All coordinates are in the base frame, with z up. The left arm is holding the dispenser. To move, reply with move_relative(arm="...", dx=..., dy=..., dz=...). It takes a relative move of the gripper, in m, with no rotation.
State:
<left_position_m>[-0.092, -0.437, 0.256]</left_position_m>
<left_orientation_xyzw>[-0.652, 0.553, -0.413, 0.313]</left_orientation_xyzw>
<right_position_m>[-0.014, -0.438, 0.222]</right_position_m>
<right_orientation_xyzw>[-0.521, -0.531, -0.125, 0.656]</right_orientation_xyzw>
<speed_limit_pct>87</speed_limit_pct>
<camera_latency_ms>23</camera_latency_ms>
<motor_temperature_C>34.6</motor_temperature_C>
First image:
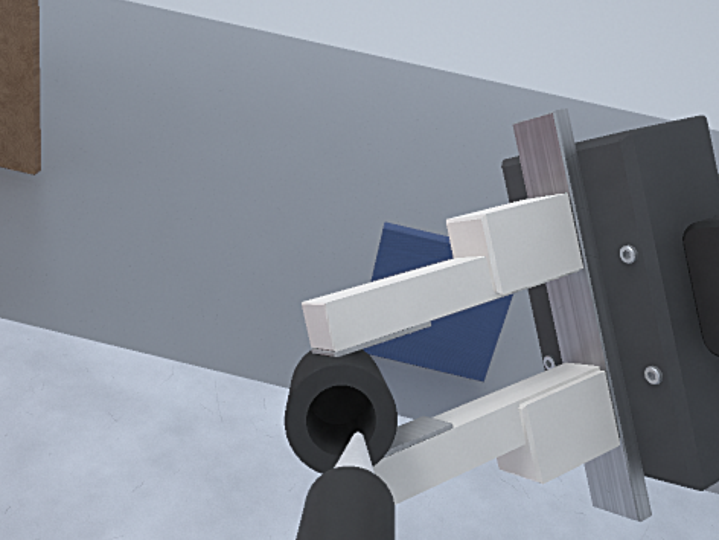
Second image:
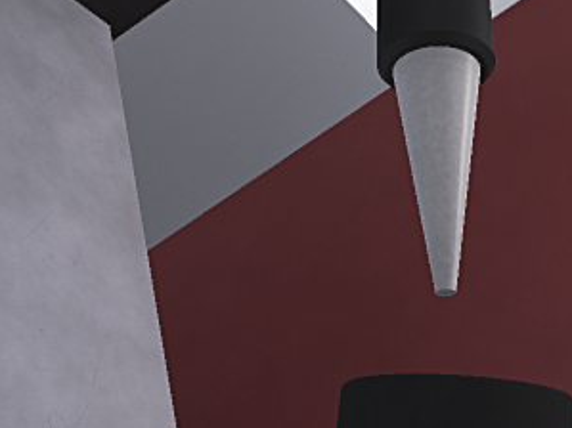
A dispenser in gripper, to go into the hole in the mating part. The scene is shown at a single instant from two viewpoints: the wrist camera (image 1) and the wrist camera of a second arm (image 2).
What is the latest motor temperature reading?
34.6 C
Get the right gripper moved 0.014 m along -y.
move_relative(arm="right", dx=0.000, dy=-0.014, dz=0.000)
